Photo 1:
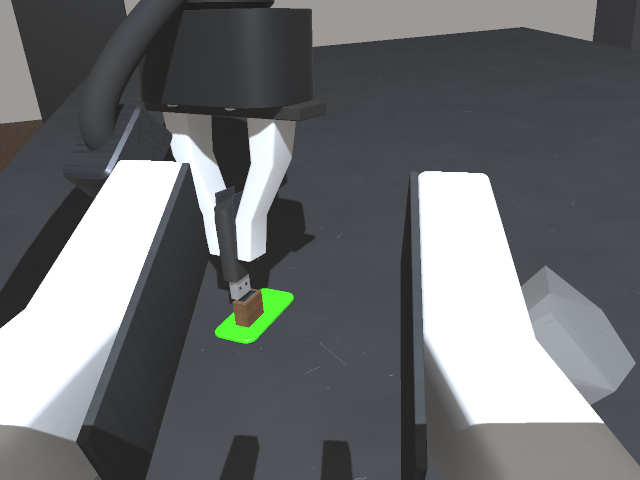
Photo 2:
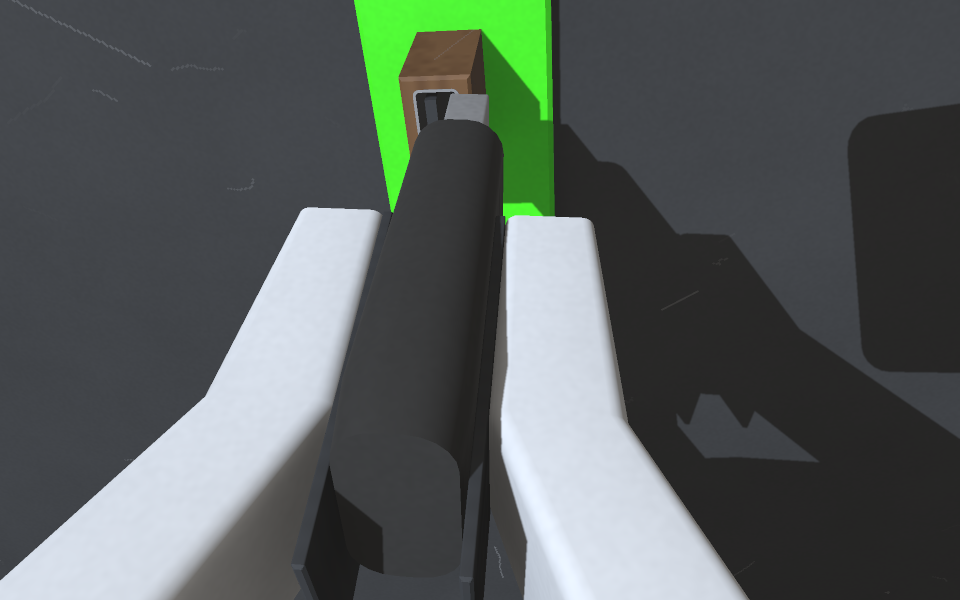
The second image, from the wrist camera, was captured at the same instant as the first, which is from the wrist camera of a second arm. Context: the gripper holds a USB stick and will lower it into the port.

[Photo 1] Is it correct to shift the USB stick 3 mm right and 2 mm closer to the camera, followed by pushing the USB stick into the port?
Not yet. Turn the USB stick 4 degrees counterclockwise, as seen from its tail end. Then make that move, and slide it straight in.
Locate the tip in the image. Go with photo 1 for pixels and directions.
[241, 294]
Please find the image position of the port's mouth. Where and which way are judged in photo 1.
[247, 295]
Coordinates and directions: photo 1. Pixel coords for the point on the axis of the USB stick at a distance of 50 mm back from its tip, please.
[228, 208]
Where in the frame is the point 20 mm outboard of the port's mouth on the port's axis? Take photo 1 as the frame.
[242, 262]
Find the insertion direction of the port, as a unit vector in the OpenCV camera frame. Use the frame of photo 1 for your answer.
[0.07, 0.90, 0.42]
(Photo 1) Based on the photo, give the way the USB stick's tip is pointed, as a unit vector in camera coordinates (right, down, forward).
[0.07, 0.91, 0.42]
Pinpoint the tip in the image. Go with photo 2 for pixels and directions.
[470, 140]
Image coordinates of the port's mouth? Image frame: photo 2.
[441, 139]
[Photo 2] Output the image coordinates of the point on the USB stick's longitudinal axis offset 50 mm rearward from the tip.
[406, 477]
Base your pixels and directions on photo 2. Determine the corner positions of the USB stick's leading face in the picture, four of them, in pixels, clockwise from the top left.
[450, 92], [489, 93], [489, 183], [453, 182]
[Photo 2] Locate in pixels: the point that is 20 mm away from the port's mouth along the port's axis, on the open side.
[415, 233]
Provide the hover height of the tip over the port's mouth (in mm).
0 mm
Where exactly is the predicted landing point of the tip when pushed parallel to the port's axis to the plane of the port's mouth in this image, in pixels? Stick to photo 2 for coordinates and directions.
[470, 139]
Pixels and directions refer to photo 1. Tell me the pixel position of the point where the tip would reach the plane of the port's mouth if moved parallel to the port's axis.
[241, 294]
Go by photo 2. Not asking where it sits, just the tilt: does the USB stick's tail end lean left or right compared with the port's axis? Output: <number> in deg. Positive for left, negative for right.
0
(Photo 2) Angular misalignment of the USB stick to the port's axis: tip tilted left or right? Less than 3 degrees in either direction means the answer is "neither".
neither
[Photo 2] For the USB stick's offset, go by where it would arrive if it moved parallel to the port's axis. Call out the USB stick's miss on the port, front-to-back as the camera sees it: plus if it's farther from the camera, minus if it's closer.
-1 mm
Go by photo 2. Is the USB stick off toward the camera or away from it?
toward
